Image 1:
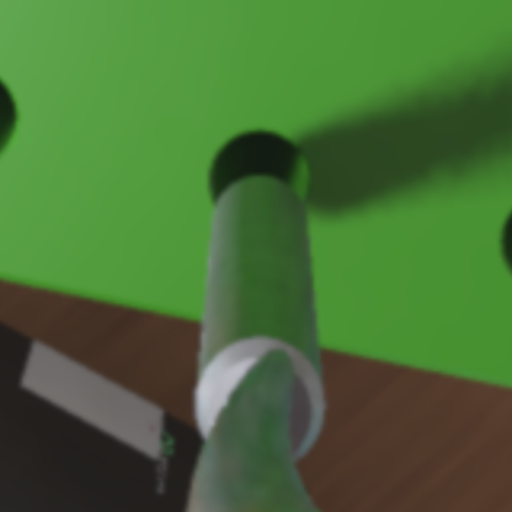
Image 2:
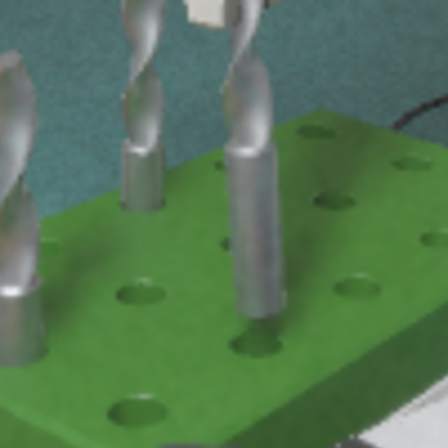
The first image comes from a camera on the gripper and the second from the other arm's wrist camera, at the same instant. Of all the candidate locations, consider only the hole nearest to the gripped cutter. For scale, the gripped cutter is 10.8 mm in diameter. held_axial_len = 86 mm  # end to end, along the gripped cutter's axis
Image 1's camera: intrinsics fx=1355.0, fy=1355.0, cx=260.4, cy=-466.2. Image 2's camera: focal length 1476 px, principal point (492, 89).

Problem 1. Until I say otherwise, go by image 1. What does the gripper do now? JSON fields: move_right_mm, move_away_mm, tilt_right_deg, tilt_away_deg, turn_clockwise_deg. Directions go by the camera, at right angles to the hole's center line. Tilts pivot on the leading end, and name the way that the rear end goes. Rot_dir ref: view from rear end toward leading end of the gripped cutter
{"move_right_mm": 0.0, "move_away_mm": -0.8, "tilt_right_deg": 0, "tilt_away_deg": 6, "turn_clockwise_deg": 0}

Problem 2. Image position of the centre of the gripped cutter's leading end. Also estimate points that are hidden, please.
(260, 222)

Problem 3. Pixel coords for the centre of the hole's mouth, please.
(260, 180)

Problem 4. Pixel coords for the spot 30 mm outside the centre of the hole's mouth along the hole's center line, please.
(260, 329)

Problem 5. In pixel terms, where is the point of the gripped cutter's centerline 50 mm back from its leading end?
(260, 493)

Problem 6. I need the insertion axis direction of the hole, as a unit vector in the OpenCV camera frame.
[0.00, 0.00, 1.00]

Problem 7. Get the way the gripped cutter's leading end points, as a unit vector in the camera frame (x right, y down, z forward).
[0.00, 0.10, 1.00]

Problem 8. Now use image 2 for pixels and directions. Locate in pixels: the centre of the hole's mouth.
(257, 343)

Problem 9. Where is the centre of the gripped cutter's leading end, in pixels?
(261, 311)

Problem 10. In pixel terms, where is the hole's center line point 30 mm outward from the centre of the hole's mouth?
(260, 217)

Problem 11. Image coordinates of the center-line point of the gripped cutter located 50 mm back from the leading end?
(246, 89)

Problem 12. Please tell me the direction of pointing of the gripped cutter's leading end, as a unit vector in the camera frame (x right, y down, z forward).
[0.02, 0.95, 0.30]

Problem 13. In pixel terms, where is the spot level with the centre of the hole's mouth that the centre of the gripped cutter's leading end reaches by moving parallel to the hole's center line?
(260, 344)

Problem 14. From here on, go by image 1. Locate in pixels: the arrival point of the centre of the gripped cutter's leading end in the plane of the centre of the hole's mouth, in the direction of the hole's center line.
(260, 187)

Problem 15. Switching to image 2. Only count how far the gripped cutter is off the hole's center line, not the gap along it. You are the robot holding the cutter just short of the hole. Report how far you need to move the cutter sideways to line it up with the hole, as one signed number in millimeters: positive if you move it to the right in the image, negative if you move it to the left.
-0.7 mm

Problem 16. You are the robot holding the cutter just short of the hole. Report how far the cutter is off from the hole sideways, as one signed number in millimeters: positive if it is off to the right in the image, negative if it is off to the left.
+0.7 mm
